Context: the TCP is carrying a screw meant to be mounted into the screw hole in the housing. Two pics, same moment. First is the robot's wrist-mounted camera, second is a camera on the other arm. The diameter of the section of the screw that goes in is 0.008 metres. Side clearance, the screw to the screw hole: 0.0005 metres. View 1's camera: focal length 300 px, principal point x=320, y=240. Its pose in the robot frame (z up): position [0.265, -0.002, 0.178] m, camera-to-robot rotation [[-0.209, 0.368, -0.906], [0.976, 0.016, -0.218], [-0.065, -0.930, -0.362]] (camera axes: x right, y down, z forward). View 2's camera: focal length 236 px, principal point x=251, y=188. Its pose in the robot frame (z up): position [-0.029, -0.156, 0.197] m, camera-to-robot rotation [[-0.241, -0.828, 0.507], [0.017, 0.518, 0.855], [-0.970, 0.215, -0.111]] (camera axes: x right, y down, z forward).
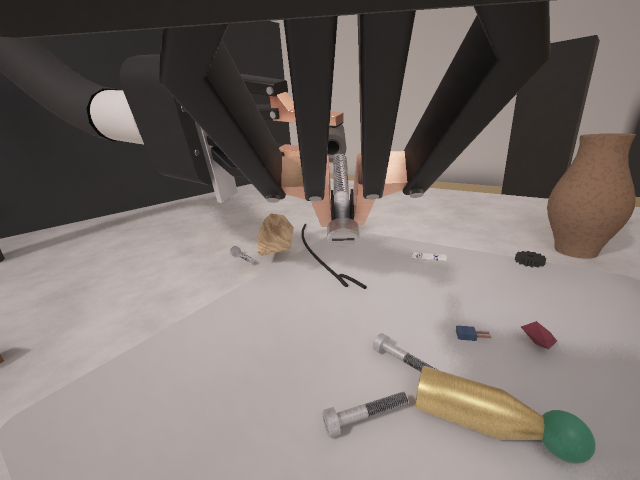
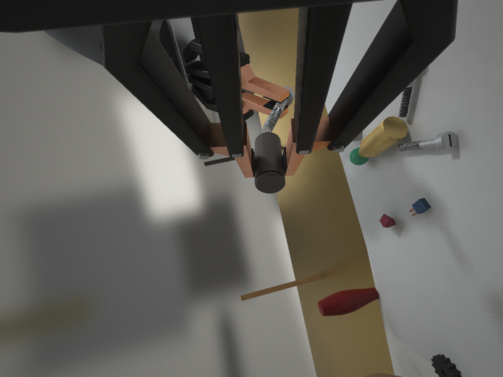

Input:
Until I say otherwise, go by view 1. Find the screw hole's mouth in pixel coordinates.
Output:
x=332, y=148
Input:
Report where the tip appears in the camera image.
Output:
x=340, y=158
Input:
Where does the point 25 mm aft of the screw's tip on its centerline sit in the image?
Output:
x=341, y=191
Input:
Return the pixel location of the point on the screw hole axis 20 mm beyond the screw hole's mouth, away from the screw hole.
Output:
x=332, y=160
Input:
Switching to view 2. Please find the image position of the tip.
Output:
x=266, y=131
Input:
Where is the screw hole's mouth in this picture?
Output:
x=267, y=142
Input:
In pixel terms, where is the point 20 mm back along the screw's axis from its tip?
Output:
x=274, y=116
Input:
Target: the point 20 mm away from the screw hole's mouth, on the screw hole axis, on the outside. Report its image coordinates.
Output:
x=266, y=125
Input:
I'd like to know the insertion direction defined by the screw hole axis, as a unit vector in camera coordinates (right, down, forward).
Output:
[-0.01, 0.76, -0.64]
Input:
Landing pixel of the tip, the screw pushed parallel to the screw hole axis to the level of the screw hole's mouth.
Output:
x=267, y=148
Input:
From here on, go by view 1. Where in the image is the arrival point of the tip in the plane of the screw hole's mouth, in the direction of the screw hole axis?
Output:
x=339, y=147
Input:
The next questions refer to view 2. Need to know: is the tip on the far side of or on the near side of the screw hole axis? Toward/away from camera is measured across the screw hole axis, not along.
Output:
Far side
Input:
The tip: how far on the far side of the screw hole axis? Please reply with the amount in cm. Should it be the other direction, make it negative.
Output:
0.45
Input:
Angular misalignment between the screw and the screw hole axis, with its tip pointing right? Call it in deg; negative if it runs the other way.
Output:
-21
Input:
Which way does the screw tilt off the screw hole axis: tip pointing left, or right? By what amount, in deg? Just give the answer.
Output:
Left, 21 degrees
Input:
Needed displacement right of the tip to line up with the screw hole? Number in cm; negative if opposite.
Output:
0.06
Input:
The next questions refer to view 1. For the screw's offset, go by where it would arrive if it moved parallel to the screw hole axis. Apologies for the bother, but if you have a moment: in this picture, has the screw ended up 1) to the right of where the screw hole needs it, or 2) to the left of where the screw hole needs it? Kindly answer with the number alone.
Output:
1
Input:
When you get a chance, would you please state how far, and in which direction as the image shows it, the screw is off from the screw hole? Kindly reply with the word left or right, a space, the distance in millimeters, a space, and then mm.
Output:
right 4.5 mm
